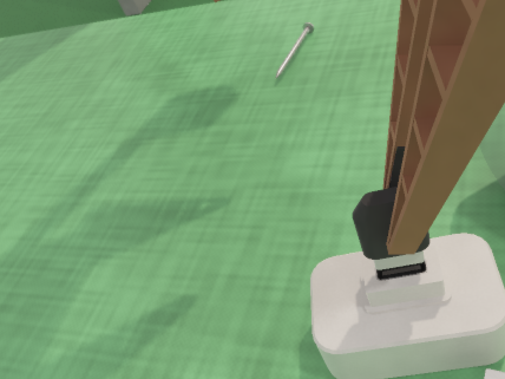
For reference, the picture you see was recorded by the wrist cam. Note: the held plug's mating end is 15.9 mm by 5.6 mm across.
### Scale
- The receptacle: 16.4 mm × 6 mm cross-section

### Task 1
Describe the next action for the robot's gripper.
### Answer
It's lined up and straight, so guide it straight in.
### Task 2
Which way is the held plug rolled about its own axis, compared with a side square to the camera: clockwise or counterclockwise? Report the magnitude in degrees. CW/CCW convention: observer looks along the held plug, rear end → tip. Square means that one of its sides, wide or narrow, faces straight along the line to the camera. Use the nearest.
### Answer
Clockwise, 2 degrees
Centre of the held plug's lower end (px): (399, 260)
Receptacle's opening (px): (400, 268)
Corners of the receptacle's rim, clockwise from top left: (375, 266), (424, 257), (427, 271), (377, 280)
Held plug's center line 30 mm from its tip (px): (385, 198)
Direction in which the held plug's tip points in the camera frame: [0.29, 0.65, 0.71]
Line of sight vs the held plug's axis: 37 degrees
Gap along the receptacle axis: 4.9 mm
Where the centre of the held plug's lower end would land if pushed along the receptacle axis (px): (401, 268)
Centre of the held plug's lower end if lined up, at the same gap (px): (398, 260)
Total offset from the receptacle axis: 0.1 mm
